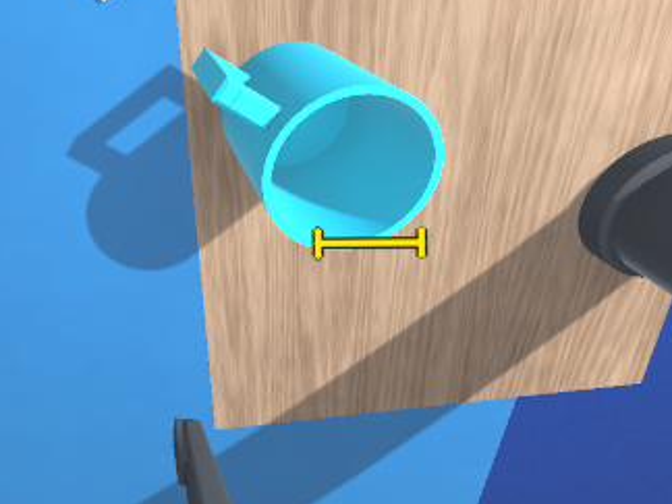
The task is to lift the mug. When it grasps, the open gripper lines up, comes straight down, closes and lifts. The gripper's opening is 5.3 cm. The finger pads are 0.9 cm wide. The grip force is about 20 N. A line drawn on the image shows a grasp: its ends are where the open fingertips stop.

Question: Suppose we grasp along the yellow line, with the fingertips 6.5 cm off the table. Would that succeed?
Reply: No
